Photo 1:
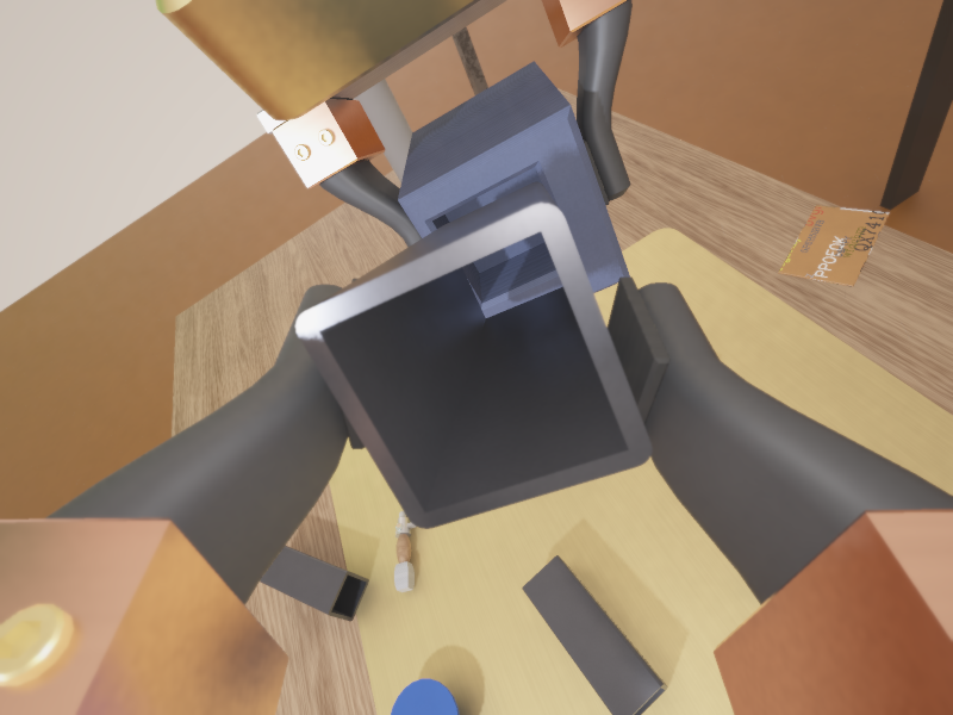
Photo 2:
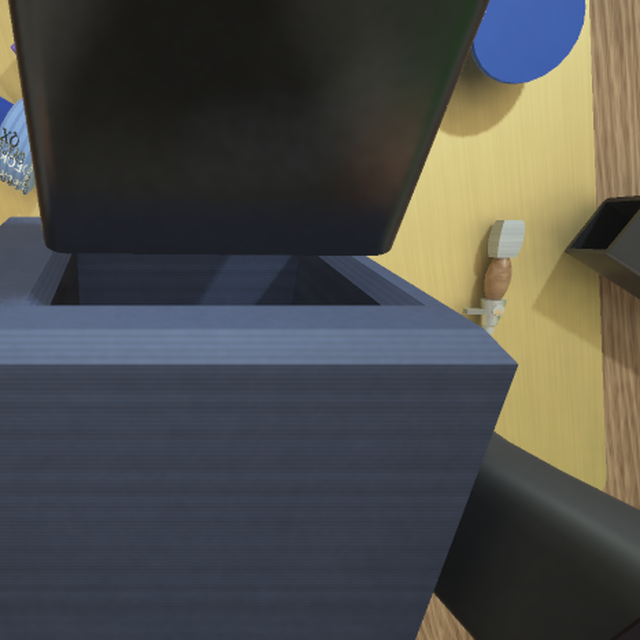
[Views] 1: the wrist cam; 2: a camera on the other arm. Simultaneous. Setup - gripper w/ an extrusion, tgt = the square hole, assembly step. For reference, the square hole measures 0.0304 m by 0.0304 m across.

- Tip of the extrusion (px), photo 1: (509, 258)
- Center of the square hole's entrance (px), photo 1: (506, 244)
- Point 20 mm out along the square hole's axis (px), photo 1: (513, 281)
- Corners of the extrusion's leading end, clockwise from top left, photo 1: (434, 229), (540, 178), (583, 287), (481, 329)
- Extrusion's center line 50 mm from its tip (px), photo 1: (496, 310)
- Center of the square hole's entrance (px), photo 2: (201, 258)
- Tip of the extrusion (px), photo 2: (207, 171)
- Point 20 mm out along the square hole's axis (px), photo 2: (215, 38)
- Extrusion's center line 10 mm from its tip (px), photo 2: (218, 59)
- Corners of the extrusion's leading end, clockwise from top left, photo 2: (75, 113), (326, 113), (399, 256), (40, 253)
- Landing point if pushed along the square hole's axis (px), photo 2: (202, 258)
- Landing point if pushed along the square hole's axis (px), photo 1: (506, 243)
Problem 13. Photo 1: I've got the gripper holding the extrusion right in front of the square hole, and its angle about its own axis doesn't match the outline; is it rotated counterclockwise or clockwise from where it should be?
It's rotated 2° clockwise from where it should be.
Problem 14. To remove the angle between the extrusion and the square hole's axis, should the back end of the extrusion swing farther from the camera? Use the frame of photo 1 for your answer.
Yes
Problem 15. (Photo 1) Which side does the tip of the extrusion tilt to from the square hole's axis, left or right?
Right
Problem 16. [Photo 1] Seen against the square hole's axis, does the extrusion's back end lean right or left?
Left
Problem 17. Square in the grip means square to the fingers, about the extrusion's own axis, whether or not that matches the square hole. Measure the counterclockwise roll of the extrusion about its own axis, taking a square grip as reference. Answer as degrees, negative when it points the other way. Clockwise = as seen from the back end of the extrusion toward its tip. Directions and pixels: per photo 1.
+25
